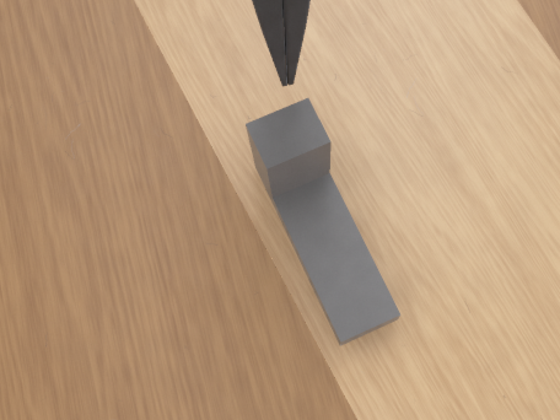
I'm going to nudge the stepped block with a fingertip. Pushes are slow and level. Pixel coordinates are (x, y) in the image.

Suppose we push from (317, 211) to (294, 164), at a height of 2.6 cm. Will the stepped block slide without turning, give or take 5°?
Yes.
